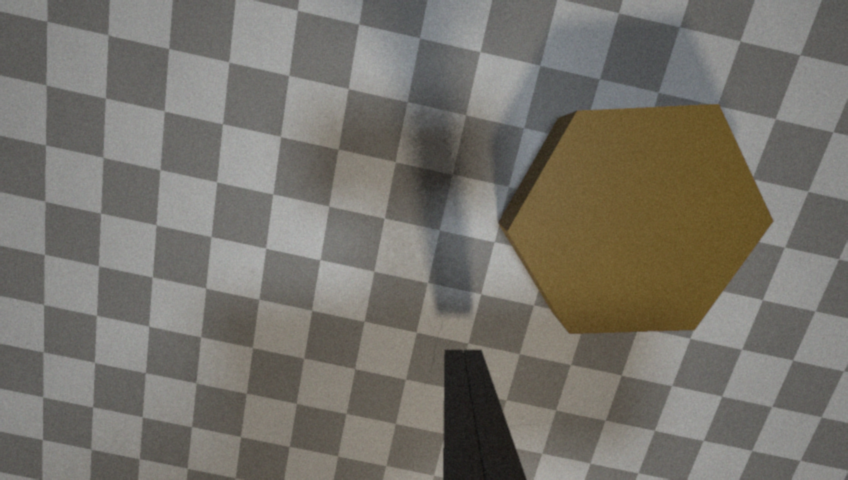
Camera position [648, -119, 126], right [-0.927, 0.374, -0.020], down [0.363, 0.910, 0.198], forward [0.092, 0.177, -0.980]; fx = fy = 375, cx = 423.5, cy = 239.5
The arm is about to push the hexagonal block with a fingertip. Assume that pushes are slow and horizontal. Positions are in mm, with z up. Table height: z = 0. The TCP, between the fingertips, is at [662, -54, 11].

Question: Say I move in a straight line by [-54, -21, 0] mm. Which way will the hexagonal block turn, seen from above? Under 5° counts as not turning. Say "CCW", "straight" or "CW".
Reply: straight
